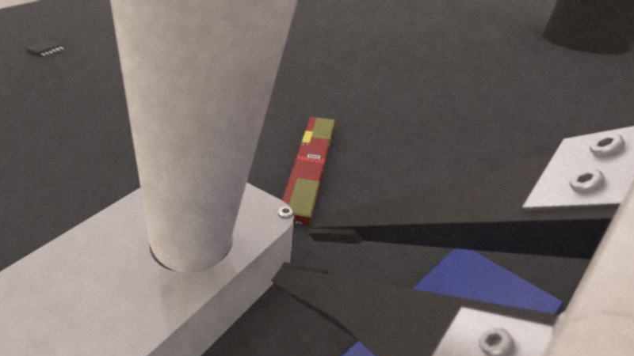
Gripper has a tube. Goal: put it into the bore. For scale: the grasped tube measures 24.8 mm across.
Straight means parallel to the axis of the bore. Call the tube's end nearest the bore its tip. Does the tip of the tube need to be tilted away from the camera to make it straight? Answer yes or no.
no

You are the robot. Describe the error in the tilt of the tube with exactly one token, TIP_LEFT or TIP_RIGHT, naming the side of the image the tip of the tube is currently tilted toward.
TIP_LEFT

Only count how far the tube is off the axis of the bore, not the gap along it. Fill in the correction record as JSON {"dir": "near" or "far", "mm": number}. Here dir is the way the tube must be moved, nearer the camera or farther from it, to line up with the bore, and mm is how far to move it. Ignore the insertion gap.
{"dir": "far", "mm": 12.1}

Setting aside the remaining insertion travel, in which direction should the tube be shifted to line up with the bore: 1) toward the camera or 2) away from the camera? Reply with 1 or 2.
2

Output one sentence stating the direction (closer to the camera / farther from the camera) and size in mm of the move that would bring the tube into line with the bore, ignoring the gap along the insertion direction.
Move it 12.1 mm farther from the camera.
